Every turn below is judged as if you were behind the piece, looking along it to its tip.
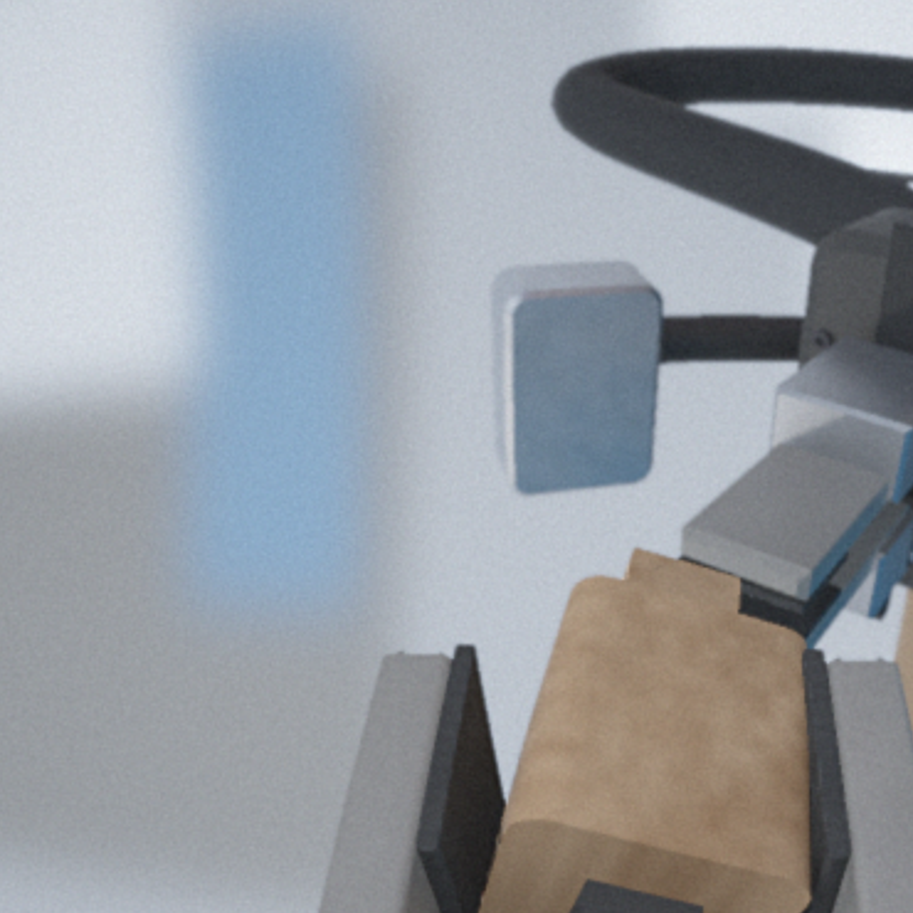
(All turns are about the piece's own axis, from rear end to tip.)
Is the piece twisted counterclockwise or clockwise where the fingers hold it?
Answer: clockwise

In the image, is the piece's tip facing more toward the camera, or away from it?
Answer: away
